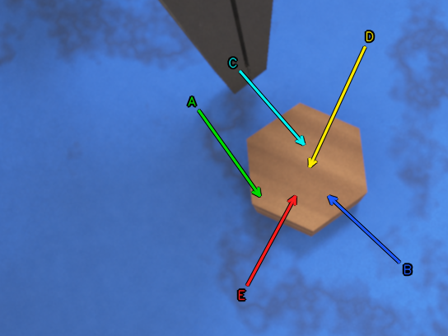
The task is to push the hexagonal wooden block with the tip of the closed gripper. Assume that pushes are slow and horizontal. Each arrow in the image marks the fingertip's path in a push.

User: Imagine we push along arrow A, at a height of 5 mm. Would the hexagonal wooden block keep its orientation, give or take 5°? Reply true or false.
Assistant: false

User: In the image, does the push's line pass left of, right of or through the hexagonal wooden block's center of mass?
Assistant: Left of it

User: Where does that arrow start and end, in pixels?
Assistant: From (199, 110) to (259, 195)
